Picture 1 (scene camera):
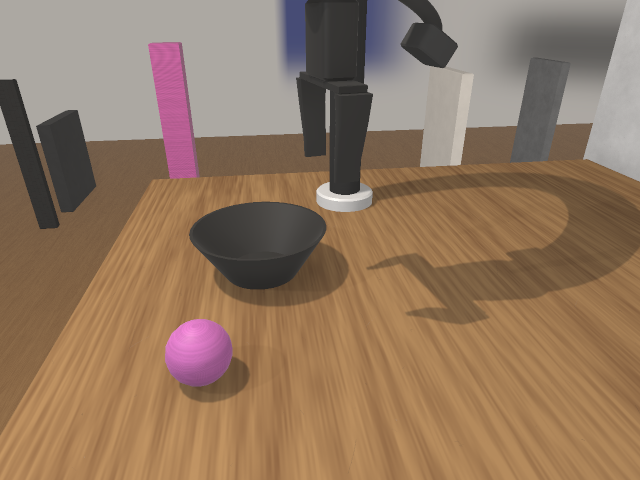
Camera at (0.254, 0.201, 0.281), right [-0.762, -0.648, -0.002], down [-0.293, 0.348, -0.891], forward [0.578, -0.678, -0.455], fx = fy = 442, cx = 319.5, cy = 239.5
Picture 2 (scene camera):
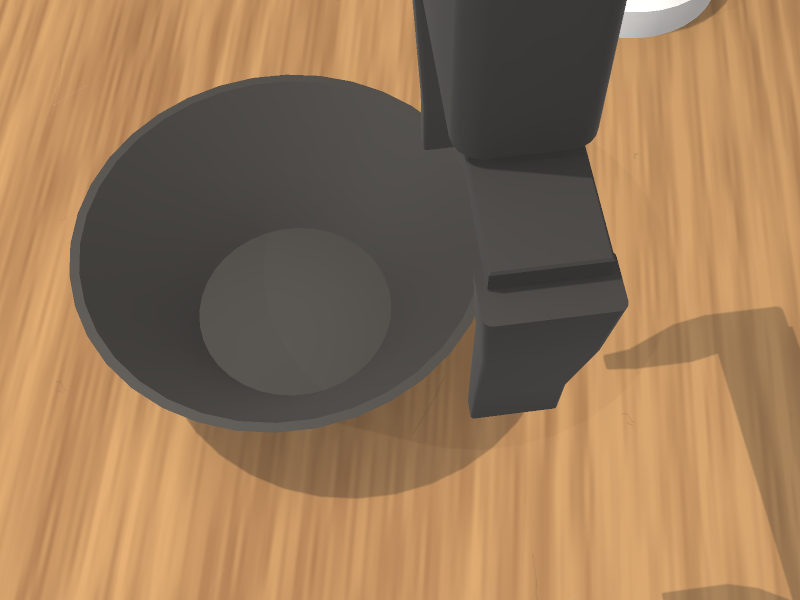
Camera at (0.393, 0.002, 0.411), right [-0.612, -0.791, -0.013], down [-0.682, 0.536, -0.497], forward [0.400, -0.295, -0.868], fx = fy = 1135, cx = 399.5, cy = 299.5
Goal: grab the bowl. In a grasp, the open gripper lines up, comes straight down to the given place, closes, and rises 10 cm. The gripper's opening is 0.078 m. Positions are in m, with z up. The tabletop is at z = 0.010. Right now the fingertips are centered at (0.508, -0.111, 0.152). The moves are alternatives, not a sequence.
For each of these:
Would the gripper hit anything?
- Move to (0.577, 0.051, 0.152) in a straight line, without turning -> No
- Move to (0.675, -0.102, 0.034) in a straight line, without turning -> Yes
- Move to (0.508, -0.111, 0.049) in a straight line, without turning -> Yes
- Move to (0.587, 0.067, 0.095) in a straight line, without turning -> No
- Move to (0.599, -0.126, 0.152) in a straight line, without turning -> No
